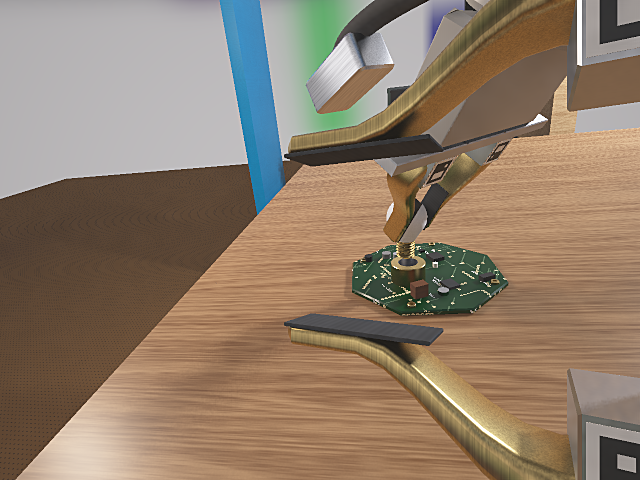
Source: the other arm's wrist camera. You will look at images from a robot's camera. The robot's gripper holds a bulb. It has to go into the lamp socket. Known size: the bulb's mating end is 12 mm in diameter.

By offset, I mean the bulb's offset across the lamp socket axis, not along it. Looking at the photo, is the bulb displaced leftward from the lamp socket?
Yes

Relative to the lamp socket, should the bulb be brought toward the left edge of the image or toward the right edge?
It should be brought toward the right edge.
